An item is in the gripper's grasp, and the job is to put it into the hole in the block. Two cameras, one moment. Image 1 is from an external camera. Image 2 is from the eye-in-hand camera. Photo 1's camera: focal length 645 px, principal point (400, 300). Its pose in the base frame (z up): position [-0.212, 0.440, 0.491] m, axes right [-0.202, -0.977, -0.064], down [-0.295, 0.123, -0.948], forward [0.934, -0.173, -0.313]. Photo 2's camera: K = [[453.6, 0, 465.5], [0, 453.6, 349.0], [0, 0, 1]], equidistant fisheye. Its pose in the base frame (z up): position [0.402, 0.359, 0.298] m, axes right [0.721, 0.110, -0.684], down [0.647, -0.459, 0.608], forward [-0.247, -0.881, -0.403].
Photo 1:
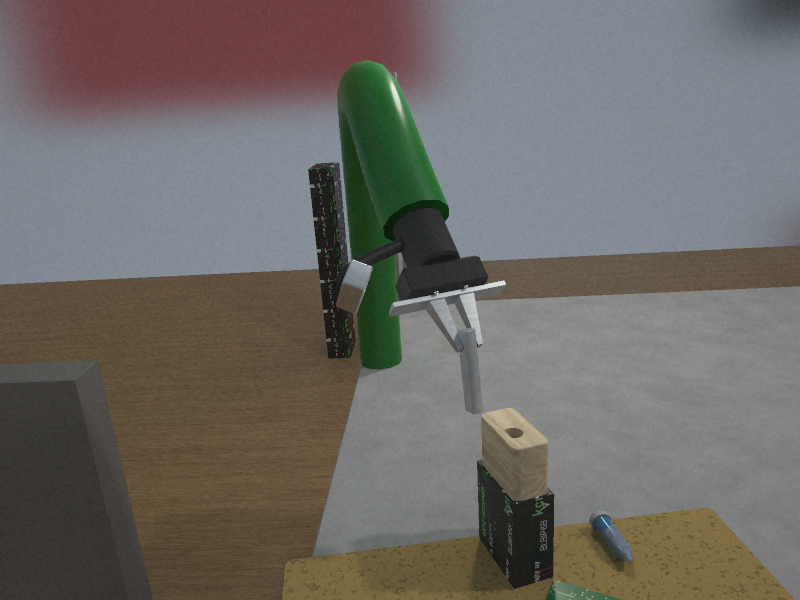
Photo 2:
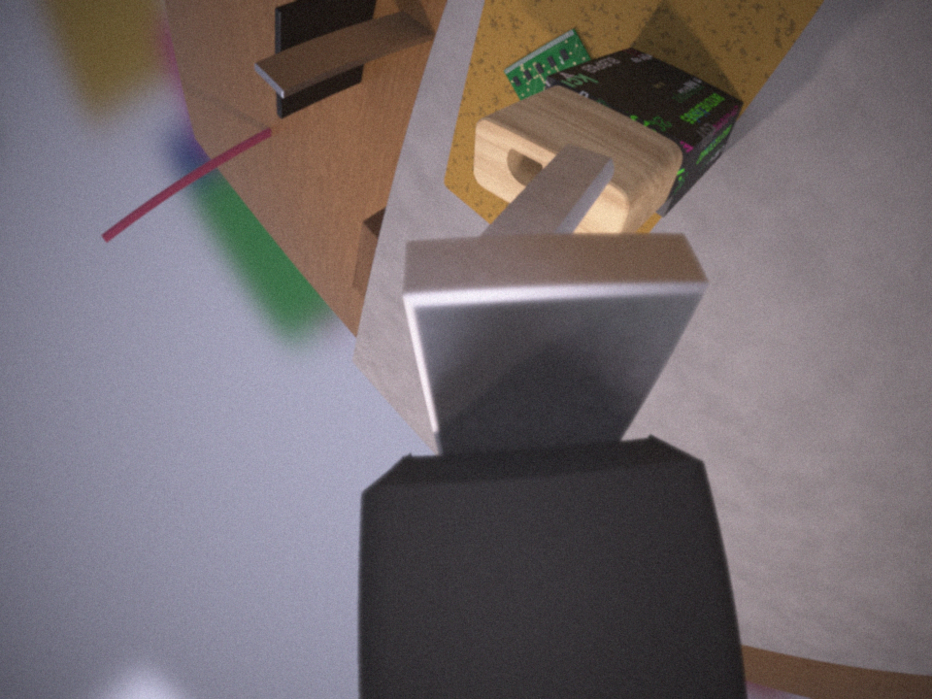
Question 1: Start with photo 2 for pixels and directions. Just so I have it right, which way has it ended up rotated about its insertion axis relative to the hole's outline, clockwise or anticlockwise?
Anticlockwise
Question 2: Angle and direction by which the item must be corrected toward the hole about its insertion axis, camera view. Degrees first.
5° clockwise
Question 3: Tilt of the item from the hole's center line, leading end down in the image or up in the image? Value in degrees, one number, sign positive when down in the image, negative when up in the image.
-9
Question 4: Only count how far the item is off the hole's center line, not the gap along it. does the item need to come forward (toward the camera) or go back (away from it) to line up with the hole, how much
back, 41.7 mm
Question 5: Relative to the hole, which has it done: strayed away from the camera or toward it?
toward
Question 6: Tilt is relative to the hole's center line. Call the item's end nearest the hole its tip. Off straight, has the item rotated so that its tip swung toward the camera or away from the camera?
Away from the camera
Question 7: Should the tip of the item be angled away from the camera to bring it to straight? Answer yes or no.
no
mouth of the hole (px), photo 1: (513, 432)
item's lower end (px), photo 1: (473, 411)
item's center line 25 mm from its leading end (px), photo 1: (471, 387)
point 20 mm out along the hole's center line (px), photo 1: (512, 414)
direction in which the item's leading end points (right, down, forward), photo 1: [0.12, 0.98, 0.14]
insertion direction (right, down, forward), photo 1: [0.06, 0.95, 0.31]
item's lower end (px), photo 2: (587, 163)
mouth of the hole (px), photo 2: (524, 166)
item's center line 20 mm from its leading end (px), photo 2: (564, 190)
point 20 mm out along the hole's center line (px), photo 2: (494, 185)
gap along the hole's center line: 13.4 mm
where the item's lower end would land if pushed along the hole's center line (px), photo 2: (606, 151)
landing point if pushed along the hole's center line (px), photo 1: (474, 422)
